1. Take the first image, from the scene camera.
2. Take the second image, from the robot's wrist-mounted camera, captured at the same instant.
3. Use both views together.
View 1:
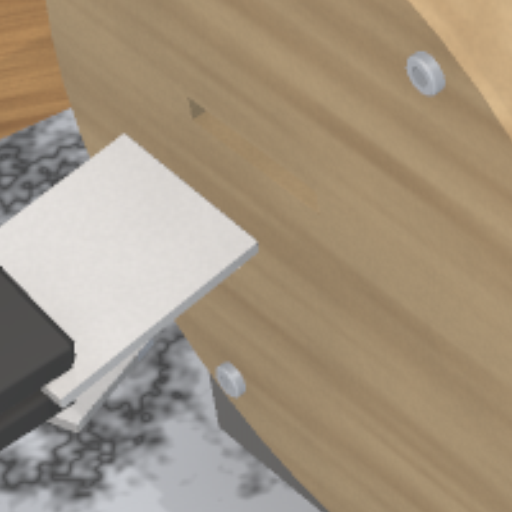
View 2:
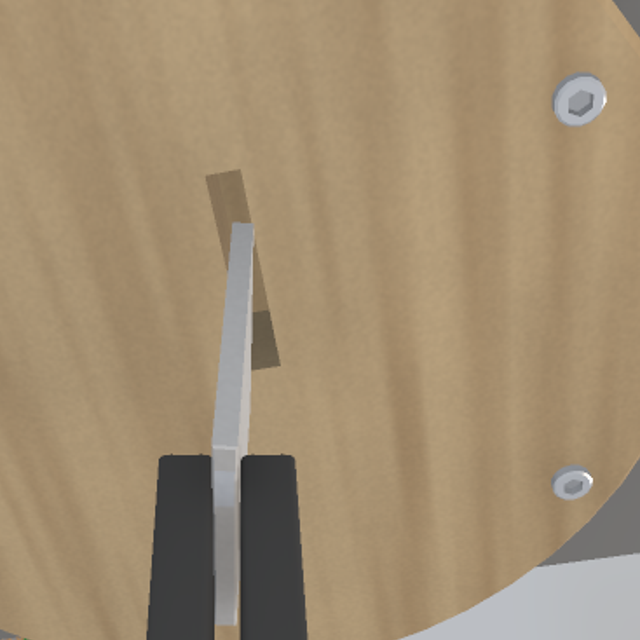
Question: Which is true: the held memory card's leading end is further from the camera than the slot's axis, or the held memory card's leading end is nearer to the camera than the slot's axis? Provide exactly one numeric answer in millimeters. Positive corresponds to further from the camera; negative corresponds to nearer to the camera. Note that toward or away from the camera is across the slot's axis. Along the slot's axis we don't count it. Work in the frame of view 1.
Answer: +0.7

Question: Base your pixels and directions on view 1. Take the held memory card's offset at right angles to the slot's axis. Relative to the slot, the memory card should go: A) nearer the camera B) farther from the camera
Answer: A

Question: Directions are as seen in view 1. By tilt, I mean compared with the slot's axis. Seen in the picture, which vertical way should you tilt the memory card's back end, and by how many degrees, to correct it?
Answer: Up, 6°

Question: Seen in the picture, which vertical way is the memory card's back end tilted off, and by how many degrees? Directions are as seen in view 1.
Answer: Down, 6°

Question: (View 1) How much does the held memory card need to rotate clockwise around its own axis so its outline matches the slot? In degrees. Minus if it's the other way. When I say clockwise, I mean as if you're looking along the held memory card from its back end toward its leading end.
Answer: -11

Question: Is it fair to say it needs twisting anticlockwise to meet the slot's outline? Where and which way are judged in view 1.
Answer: Yes
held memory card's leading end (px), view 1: (191, 191)
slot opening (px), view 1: (253, 155)
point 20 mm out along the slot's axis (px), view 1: (124, 234)
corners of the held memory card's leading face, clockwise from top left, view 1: (125, 132), (258, 241), (259, 251), (126, 142)
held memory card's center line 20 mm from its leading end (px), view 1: (69, 286)
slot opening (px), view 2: (245, 277)
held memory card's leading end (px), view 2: (242, 318)
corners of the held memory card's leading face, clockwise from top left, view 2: (232, 221), (253, 222), (250, 402), (232, 402)
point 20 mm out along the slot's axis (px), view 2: (247, 382)
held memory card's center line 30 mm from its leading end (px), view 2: (226, 528)
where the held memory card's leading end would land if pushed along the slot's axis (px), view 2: (241, 273)
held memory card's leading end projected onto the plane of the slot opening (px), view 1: (250, 155)
